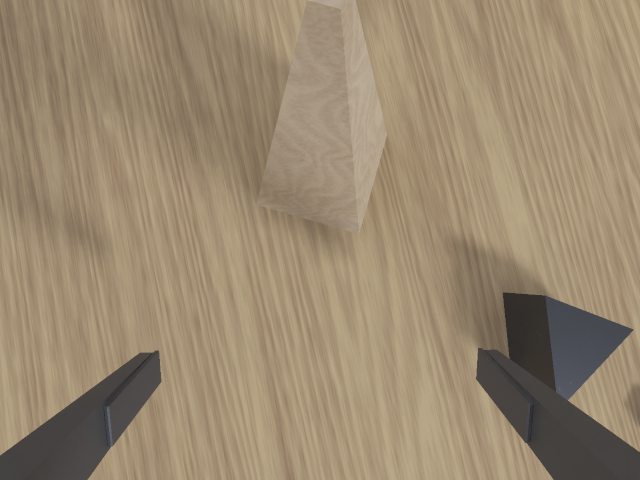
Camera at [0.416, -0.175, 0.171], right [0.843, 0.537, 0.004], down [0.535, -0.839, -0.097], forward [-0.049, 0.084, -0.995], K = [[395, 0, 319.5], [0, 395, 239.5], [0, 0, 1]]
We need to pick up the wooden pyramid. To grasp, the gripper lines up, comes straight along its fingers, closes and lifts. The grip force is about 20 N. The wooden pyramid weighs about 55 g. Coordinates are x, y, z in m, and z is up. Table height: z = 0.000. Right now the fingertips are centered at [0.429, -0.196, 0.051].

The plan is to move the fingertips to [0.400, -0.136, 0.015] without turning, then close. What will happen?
It's held firmly, and lifts cleanly.

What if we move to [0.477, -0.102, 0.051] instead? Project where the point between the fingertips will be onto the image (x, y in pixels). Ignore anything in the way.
[609, 187]

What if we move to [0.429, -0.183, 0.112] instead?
[369, 376]

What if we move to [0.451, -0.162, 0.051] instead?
[438, 306]
